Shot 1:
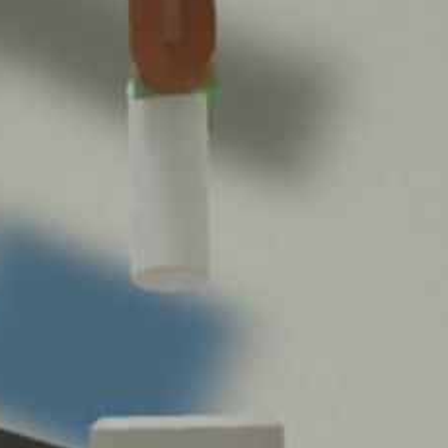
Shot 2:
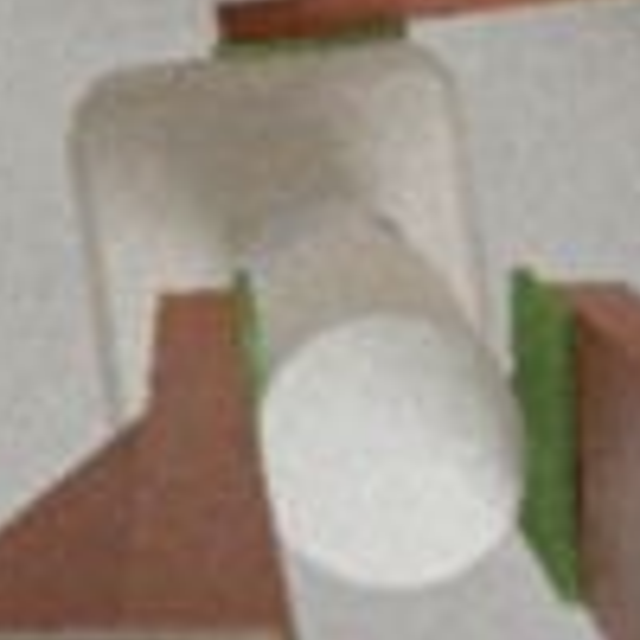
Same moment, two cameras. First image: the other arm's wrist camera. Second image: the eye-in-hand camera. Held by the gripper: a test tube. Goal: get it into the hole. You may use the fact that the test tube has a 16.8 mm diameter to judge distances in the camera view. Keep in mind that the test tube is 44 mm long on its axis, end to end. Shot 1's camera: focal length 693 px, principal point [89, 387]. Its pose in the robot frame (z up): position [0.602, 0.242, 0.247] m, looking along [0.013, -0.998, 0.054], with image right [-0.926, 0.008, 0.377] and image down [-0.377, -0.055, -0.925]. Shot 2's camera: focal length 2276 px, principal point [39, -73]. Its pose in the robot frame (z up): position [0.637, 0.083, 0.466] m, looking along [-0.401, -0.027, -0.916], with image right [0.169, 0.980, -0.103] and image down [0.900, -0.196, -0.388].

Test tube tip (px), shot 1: [171, 282]
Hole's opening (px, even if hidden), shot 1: [162, 419]
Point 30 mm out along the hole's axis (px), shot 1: [159, 277]
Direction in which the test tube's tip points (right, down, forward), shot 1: [0.01, 0.99, -0.11]
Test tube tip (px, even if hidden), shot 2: [354, 327]
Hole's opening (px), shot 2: [332, 300]
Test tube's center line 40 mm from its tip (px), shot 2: [386, 438]
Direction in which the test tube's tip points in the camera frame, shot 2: [0.09, 0.00, 1.00]
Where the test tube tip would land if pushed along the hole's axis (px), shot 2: [329, 272]
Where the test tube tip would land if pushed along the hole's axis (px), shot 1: [175, 418]
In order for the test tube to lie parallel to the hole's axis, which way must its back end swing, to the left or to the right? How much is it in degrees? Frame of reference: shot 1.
Left, 0.1 degrees
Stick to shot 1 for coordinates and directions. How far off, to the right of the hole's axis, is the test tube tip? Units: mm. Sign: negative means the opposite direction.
3
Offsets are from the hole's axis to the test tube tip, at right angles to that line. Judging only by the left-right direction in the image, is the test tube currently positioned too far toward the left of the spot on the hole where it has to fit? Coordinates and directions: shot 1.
No
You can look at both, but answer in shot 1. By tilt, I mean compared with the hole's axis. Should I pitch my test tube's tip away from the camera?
Yes.
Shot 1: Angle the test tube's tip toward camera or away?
away
